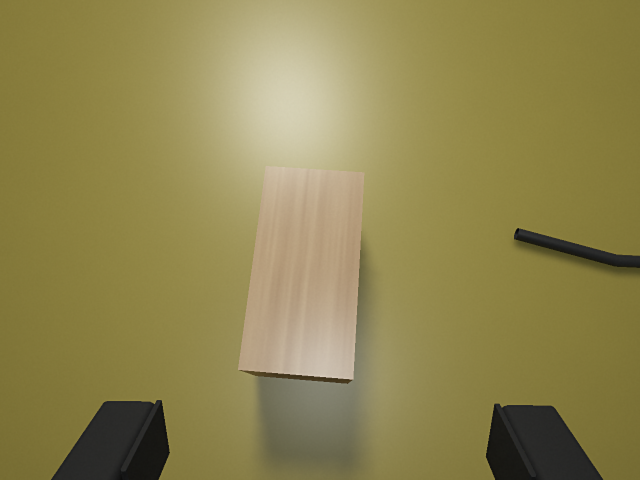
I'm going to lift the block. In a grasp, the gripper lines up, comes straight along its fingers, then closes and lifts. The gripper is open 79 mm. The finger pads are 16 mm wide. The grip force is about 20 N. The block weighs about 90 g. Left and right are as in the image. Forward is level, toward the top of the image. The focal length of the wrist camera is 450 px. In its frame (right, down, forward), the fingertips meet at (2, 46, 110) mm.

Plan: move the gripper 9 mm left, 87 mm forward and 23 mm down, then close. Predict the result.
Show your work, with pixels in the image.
Open fingertips: (189, 162) and (410, 162)
Their height above the table: 69 mm
Way in: clear.
Between the pads: nothing. They close 26 mm short of it.
Answer: The fingers miss it, and close on air.
